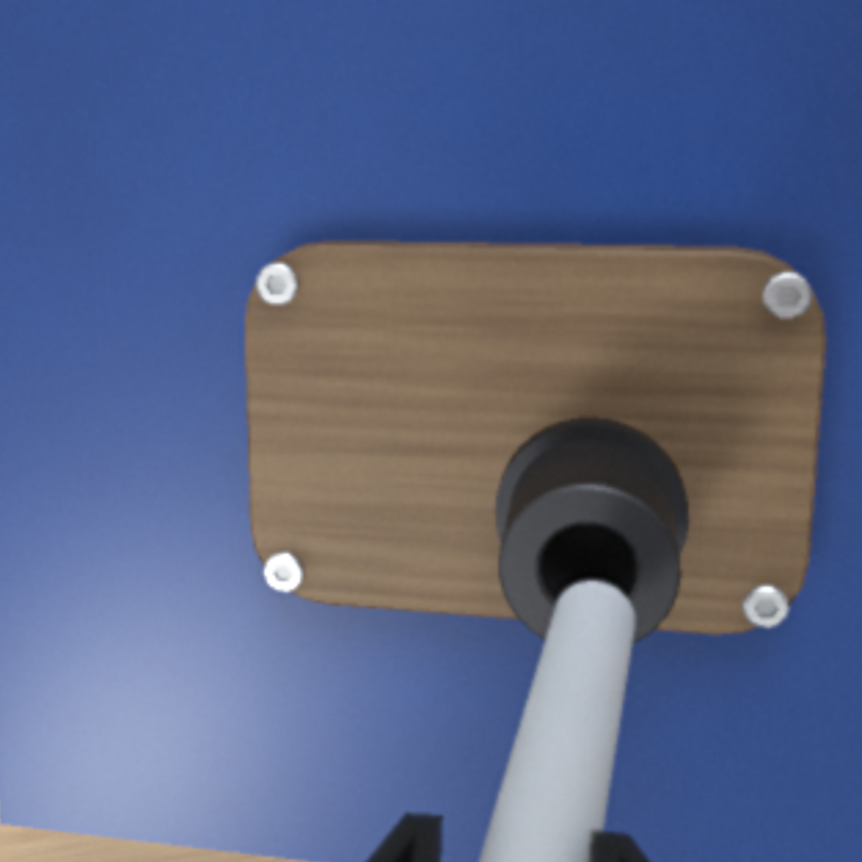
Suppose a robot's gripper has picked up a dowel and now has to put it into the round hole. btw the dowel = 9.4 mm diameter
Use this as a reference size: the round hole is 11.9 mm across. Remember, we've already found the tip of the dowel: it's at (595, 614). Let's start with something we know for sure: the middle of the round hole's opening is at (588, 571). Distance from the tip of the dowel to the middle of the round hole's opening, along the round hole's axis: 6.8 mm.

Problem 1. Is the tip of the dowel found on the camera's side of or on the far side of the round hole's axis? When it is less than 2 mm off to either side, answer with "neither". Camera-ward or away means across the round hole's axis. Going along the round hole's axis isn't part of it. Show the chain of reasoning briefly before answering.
Tip at (595, 614), round hole at (588, 571)
Gap along the axis ≈ 6.8 mm
Pushed straight in, it lands at (596, 592)
Its miss has a component of 20.7 px away from the camera
Scale that way ≈ 7.52 px/mm
Offset = 20.7 / 7.52 = 2.8 mm
Answer: Far side
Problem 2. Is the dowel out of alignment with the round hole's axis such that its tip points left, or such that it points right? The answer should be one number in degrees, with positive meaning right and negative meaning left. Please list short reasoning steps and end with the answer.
Tip at (595, 614)
50 mm back along its center line: (541, 852)
If it were straight, that would be at (589, 861)
The difference has a component of 48.5 px left
At about 12.19 px/mm, that's 48.5 / 12.19 = 4.0 mm
Its back end leans asin(4.0 / 50) = 5° that way, so its tip points right
Answer: 5
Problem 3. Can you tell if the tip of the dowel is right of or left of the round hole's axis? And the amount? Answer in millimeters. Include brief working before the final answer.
Tip at (595, 614), round hole at (588, 571)
Gap along the axis ≈ 6.8 mm
Pushed straight in, it lands at (596, 592)
Its miss has a component of 8.5 px right
Scale that way ≈ 8.26 px/mm
Offset = 8.5 / 8.26 = 1.0 mm
Answer: 1.0 mm right
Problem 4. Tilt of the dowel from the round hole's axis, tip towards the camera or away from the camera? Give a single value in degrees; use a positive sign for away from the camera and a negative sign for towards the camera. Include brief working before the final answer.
Tip at (595, 614)
50 mm back along its center line: (541, 852)
If it were straight, that would be at (589, 861)
The difference has a component of 1.8 px towards the camera
At about 10.54 px/mm, that's 1.8 / 10.54 = 0.2 mm
Its back end leans asin(0.2 / 50) = 0° that way
Answer: 0
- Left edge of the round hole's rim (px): (539, 567)
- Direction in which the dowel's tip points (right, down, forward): [0.30, -0.22, 0.93]
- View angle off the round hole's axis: 22°
